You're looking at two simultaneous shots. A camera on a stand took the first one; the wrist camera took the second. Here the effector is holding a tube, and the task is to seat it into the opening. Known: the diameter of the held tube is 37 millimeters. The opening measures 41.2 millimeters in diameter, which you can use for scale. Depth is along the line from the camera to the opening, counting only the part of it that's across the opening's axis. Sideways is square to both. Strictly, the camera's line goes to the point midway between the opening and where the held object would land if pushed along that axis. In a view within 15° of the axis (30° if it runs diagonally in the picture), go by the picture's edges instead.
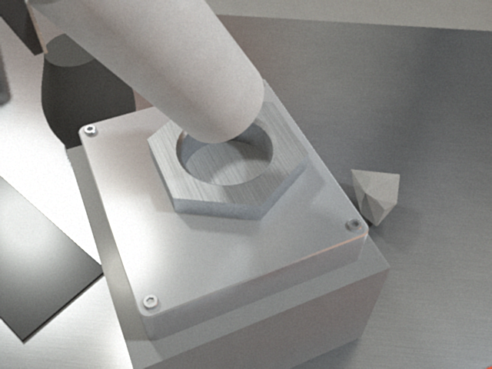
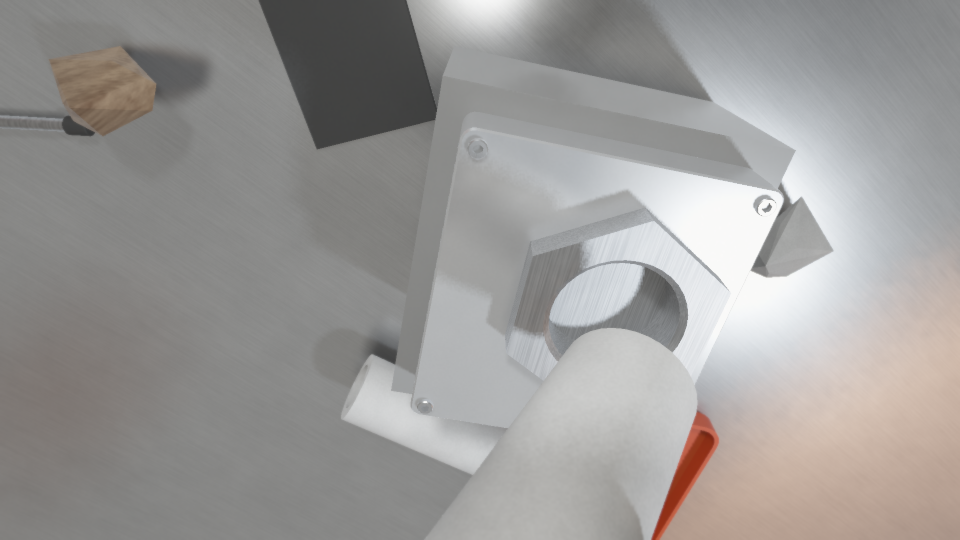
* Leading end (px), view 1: (220, 100)
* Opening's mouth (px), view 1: (227, 146)
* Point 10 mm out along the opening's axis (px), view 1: (226, 130)
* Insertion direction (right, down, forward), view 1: [-0.01, 0.63, 0.78]
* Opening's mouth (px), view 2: (615, 324)
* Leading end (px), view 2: (625, 388)
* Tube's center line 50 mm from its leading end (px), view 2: (549, 528)
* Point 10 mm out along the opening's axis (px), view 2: (621, 342)
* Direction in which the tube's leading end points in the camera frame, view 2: [0.51, -0.41, 0.76]
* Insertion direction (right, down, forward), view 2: [0.01, -0.47, 0.88]
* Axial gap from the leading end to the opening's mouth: 29 mm
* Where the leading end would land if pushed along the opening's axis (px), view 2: (605, 327)
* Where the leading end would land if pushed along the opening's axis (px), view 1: (222, 150)
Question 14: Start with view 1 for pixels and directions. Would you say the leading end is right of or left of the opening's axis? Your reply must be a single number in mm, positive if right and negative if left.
-2
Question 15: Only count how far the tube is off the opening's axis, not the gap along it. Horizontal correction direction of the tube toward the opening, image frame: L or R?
R
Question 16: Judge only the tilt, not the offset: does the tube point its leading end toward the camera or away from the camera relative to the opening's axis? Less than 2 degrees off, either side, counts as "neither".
Away
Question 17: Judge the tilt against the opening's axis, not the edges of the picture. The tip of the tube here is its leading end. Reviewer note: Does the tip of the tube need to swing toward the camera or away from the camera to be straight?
The tip needs to swing 17° toward the camera.
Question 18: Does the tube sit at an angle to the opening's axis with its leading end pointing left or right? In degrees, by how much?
Right, 25 degrees
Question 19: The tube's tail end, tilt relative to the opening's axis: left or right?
Left
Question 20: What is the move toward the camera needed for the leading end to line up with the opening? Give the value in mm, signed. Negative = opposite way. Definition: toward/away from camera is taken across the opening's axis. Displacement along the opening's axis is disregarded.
-3
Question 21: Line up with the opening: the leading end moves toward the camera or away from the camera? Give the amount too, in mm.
Away, 3 mm
